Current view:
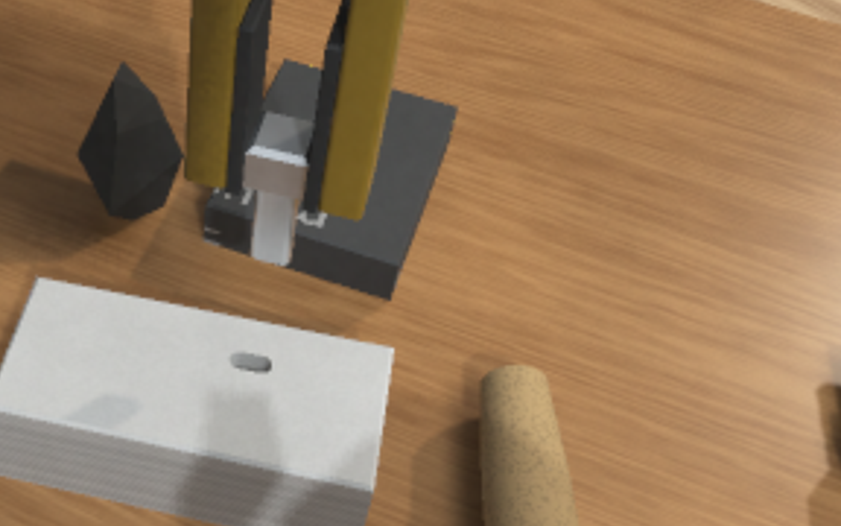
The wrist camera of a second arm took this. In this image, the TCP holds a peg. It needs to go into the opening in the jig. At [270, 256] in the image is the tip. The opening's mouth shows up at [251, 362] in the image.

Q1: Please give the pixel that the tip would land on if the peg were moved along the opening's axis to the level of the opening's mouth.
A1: [262, 320]

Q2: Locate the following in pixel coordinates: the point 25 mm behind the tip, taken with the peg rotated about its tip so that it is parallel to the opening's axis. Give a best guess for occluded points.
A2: [282, 154]

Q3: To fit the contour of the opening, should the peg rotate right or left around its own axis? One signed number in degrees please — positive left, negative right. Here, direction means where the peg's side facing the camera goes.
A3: -4

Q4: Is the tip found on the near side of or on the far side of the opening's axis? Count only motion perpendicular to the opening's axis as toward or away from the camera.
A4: far side

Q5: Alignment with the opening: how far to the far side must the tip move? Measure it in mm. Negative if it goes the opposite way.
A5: -9.8

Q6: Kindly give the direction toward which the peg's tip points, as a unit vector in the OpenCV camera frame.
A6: [-0.03, 0.68, 0.73]

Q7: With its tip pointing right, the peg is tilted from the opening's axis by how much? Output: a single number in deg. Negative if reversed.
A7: 0

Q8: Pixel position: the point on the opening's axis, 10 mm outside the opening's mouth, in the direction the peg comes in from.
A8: [254, 328]

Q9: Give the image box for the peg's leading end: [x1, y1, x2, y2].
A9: [250, 246, 290, 266]

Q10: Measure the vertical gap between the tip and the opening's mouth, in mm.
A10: 18.3 mm

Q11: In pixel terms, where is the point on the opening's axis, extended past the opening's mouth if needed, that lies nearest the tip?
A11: [258, 298]

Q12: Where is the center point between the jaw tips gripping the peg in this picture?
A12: [279, 178]

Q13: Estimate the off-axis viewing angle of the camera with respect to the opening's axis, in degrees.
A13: 36°
